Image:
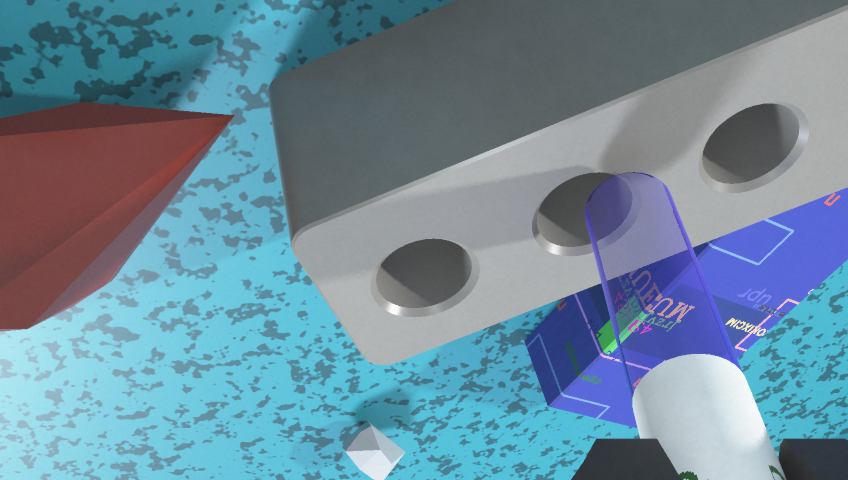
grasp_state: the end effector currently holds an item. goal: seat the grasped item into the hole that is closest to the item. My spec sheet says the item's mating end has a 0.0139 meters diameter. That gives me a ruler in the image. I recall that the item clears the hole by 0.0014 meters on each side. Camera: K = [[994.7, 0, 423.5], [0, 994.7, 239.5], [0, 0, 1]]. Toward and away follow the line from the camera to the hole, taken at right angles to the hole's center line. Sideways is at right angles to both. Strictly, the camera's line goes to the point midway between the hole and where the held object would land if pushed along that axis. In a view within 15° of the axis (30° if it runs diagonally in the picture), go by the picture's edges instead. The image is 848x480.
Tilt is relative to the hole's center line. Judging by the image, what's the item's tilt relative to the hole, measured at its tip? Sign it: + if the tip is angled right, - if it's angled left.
6°

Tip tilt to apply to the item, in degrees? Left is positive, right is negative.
+6°

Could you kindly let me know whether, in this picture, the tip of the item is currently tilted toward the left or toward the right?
The tip is tilted toward the right.

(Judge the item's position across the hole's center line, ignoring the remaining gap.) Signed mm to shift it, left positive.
6.5 mm

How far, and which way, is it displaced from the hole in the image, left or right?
6.5 mm right

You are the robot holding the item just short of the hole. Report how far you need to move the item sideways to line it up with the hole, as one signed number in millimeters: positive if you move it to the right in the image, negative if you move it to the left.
-6.5 mm

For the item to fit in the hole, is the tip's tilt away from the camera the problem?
Yes

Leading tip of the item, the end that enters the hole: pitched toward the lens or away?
Away

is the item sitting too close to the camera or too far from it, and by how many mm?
too close to the camera, 3.2 mm

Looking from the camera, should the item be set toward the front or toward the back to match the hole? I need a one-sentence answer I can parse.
It should be set toward the back.
